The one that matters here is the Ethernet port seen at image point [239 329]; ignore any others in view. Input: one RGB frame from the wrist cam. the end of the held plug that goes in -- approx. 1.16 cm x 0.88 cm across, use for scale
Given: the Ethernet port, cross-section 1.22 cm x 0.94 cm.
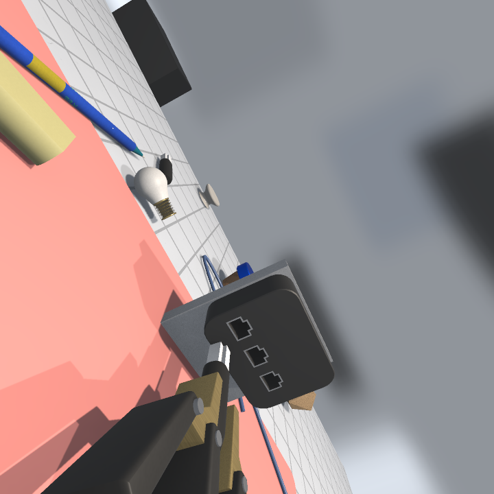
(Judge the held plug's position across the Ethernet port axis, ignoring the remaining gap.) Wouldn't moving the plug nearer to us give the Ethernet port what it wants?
Yes
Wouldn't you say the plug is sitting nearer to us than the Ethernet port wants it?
No
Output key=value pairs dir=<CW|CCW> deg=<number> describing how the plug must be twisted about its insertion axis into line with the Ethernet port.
dir=CCW deg=5.2
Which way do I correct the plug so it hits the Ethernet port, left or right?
right
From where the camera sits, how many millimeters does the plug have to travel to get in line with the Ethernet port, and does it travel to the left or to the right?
10.3 mm, to the right
